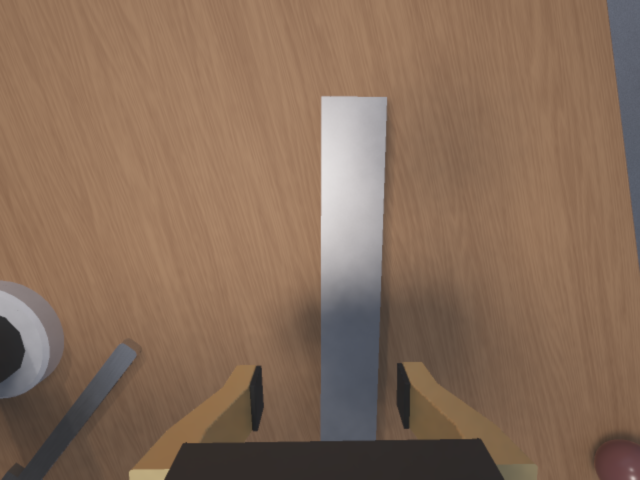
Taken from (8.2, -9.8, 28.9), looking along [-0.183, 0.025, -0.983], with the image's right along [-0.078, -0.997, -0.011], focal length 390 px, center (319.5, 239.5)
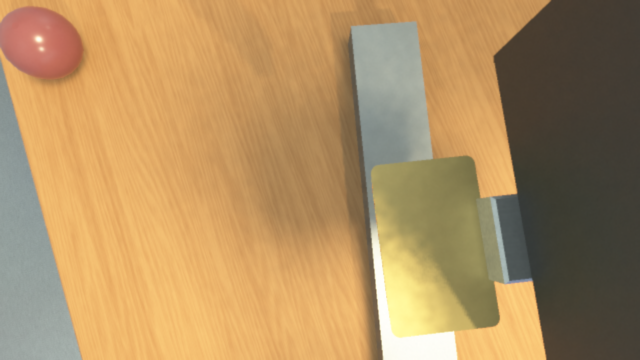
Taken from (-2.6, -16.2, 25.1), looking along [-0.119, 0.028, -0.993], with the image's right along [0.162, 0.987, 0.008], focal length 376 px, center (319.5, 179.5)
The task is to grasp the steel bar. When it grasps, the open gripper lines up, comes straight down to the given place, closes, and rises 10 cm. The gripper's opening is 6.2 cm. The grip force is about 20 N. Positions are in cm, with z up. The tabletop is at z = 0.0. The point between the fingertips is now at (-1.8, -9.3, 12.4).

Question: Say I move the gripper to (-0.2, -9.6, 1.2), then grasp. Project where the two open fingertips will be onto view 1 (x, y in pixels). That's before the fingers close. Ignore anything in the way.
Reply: (288, 282) and (372, 280)

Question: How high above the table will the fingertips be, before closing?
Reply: 1.2 cm

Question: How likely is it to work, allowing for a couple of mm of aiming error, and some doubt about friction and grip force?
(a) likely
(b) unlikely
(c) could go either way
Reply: b

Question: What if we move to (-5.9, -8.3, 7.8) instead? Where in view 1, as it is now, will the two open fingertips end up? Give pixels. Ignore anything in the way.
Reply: (266, 407) and (369, 406)

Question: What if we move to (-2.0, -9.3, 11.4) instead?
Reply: (266, 379) and (393, 376)
